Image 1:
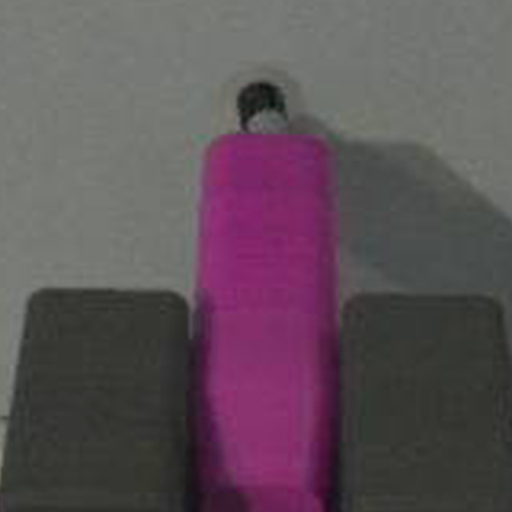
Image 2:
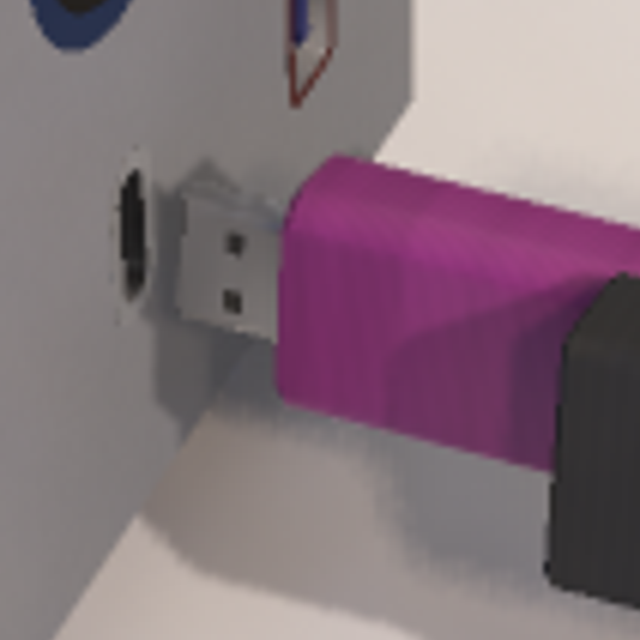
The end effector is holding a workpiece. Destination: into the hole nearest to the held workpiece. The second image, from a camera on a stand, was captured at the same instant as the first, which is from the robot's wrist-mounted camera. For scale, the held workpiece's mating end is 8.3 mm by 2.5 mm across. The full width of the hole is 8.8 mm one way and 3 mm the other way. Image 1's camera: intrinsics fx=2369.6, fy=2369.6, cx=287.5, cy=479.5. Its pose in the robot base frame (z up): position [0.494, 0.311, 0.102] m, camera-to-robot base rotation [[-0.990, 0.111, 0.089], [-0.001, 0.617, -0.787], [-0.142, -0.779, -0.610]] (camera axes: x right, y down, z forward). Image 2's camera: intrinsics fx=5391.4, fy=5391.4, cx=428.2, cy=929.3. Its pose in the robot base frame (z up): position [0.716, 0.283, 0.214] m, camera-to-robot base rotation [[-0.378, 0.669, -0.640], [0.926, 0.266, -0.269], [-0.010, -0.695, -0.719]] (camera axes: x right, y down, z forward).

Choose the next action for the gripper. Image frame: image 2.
Roll the workpiece 9° counterclockwise, as seen from its back end. Then push it straight in.
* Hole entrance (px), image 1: (267, 141)
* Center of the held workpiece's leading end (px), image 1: (267, 166)
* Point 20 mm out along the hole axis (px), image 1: (264, 316)
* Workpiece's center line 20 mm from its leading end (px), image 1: (264, 348)
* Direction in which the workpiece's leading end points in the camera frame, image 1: [0.00, -0.62, 0.79]
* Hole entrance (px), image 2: (132, 236)
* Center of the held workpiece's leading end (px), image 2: (187, 248)
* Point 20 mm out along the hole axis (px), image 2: (468, 321)
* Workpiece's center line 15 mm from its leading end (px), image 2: (439, 312)
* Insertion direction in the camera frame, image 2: [-0.93, -0.27, 0.27]
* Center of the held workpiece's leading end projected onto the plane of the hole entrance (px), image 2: (132, 234)
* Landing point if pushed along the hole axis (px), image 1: (268, 140)
